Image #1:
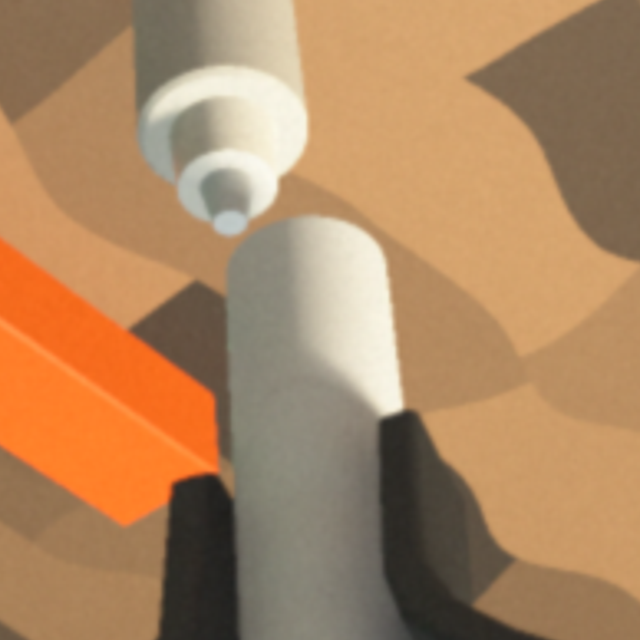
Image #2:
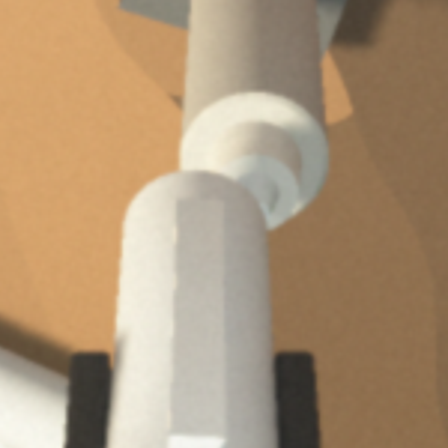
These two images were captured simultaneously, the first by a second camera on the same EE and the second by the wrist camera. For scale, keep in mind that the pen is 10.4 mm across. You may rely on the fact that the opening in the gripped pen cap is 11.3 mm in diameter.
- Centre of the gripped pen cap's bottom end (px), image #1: (305, 272)
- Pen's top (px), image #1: (230, 223)
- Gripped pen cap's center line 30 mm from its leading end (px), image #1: (326, 535)
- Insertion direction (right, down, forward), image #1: [-0.09, -0.73, 0.68]
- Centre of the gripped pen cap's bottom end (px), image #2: (195, 230)
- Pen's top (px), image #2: (254, 214)
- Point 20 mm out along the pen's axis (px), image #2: (255, 315)
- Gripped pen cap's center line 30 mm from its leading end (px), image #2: (193, 407)
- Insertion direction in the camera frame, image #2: [0.03, -0.49, 0.87]
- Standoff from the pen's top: 7.4 mm
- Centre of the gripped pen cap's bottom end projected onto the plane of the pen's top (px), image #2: (197, 196)
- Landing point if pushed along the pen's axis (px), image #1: (299, 216)

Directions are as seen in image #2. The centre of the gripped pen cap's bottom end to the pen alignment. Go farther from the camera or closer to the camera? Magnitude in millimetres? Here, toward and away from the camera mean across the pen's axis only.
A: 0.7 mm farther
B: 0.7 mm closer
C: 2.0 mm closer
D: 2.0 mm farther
D

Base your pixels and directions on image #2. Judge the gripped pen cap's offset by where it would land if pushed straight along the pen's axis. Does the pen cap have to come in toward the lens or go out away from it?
out

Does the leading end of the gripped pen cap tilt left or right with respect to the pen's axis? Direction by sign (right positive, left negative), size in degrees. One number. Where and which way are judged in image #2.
-1

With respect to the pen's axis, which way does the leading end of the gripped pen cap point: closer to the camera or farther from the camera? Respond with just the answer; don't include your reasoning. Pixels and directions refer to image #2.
Closer

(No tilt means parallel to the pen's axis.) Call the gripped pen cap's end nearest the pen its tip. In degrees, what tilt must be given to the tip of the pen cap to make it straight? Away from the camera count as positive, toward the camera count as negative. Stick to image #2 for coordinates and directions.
+2°

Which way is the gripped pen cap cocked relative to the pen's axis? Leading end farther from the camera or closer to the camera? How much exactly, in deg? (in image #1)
Farther, 1°

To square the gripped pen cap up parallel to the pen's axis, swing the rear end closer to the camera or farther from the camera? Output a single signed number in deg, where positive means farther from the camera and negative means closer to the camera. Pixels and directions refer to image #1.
+1
